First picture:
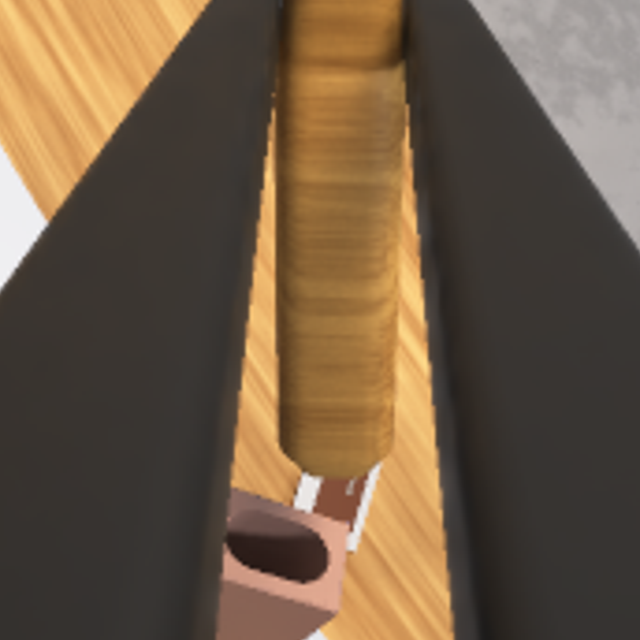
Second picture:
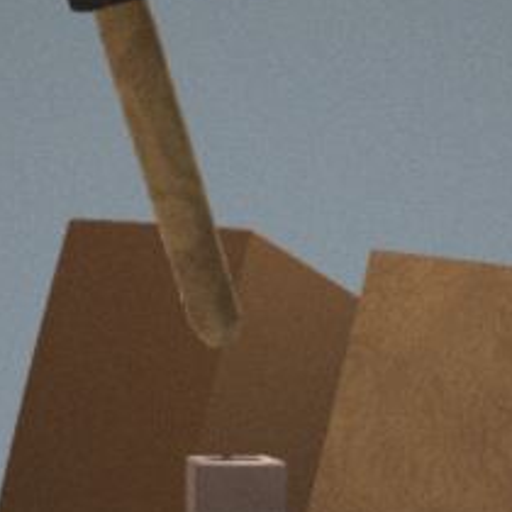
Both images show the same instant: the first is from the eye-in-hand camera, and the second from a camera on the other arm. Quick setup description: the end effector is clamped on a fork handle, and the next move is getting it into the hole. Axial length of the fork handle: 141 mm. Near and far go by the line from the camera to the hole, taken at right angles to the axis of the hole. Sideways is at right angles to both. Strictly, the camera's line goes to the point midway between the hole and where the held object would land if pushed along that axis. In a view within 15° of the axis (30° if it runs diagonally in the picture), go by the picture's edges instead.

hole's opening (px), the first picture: (277,546)
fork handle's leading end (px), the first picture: (335,466)
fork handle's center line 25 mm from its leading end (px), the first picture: (337,303)
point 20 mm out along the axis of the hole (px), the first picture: (339,487)
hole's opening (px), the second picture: (233,458)
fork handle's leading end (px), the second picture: (220,336)
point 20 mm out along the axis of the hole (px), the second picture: (234,339)
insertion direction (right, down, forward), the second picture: [-0.01, 1.00, 0.06]
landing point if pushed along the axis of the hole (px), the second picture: (218,458)
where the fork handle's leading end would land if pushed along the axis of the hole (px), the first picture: (273,528)
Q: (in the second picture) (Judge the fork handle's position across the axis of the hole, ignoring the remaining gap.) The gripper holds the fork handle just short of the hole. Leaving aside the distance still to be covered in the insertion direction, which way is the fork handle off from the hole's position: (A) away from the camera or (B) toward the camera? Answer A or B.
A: B
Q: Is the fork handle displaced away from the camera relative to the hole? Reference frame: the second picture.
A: No
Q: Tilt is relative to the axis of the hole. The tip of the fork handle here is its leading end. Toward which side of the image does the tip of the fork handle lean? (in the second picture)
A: Right
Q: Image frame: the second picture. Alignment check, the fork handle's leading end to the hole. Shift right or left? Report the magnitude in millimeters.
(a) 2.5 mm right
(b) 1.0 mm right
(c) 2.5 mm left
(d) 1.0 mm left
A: a
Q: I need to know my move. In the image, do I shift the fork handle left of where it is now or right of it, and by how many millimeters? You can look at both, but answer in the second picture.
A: Right of it, 2.5 mm
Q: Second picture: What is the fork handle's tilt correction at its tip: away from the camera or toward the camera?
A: The tip needs 28° toward the camera.
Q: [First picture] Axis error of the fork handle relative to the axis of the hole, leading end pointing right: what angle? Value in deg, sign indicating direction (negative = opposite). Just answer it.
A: 32
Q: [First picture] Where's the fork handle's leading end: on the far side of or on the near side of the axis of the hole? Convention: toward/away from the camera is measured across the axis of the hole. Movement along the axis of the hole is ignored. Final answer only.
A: far side
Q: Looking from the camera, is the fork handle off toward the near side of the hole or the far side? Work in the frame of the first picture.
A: Far side
